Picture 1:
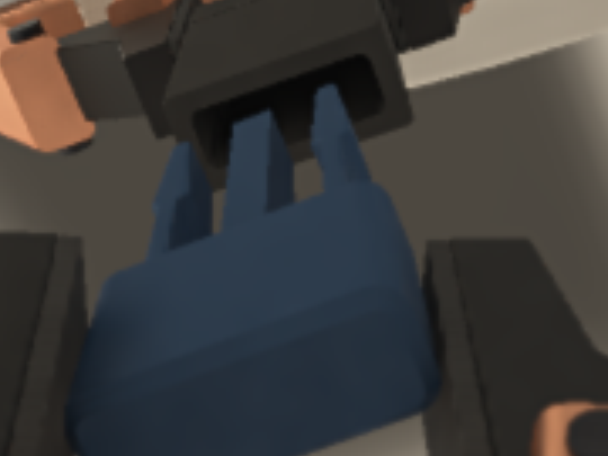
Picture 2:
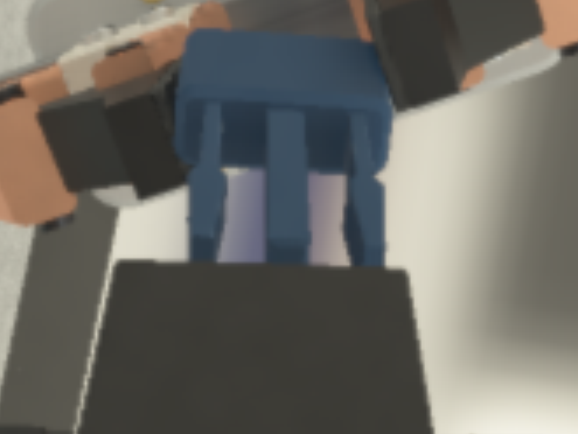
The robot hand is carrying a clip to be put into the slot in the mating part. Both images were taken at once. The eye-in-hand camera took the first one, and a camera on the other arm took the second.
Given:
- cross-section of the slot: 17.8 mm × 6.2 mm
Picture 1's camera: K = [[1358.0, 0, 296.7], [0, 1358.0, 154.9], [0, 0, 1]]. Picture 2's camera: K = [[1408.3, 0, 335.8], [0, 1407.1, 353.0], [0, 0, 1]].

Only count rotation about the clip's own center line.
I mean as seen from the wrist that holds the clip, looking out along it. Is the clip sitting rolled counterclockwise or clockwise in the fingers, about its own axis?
counterclockwise
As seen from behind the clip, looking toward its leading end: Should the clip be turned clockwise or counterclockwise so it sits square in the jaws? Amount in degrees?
clockwise, 24°
